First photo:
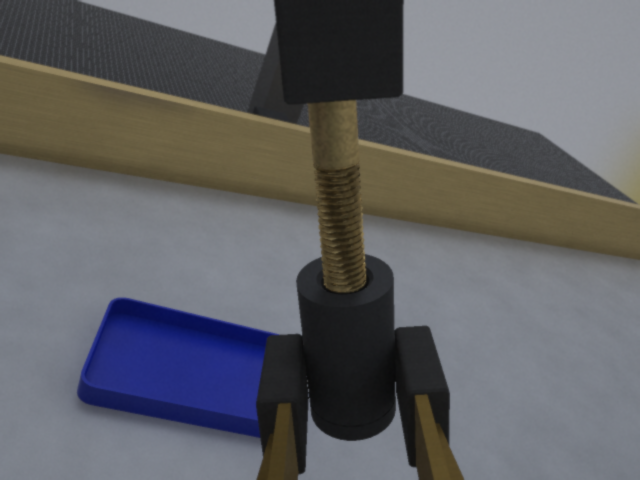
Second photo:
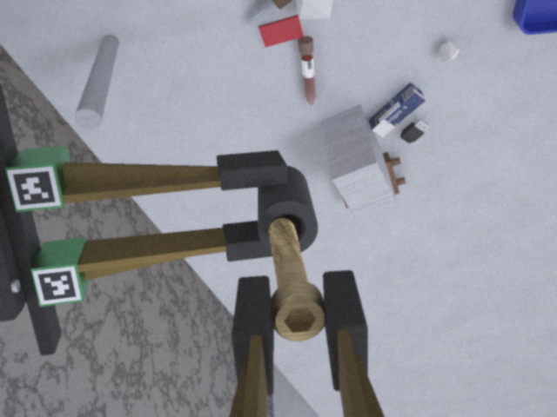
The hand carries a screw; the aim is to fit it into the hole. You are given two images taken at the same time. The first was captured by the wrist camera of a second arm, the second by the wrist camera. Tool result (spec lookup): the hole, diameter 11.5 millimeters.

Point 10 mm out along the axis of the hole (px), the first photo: (342, 241)
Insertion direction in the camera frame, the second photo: [-0.07, -0.39, 0.92]
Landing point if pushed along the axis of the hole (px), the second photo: (281, 229)
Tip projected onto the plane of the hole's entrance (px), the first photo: (345, 283)
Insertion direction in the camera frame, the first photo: [0.06, 0.87, 0.49]
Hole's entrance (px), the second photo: (288, 228)
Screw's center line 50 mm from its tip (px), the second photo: (296, 302)

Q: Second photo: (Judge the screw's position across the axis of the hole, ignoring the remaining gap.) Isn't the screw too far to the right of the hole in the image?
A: No

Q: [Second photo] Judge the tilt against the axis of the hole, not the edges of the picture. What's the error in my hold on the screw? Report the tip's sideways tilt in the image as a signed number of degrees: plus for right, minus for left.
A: -2°
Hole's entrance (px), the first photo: (344, 277)
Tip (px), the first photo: (345, 282)
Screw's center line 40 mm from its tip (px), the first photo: (332, 113)
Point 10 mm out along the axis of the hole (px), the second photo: (289, 240)
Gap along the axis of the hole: 0.3 mm
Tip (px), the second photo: (281, 229)

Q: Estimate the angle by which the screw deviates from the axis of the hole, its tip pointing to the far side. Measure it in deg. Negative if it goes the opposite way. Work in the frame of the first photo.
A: -2
